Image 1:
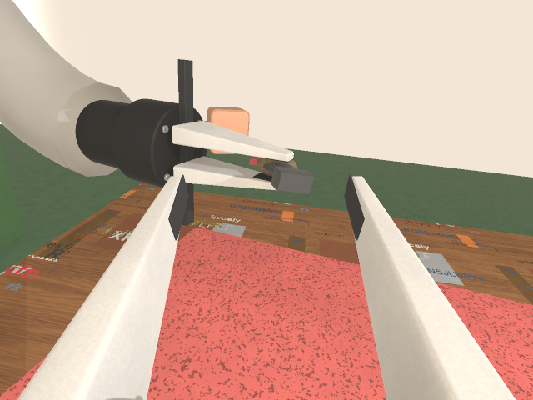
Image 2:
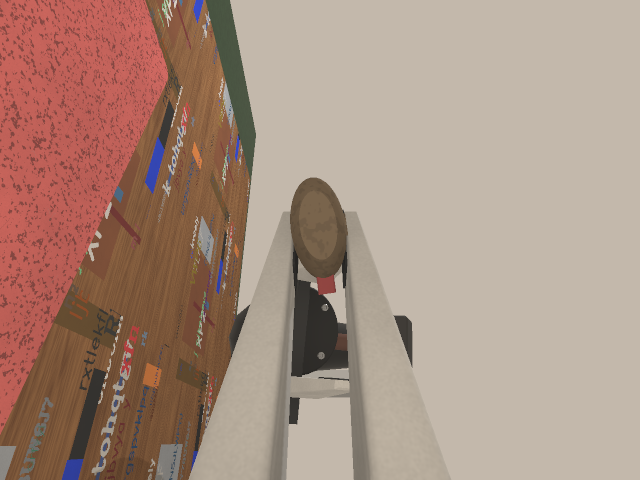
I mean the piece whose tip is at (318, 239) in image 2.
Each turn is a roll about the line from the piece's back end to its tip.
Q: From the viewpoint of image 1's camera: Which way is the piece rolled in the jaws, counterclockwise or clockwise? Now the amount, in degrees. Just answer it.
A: 8° clockwise
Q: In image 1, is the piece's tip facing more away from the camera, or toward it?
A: toward
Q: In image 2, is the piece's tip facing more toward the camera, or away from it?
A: away
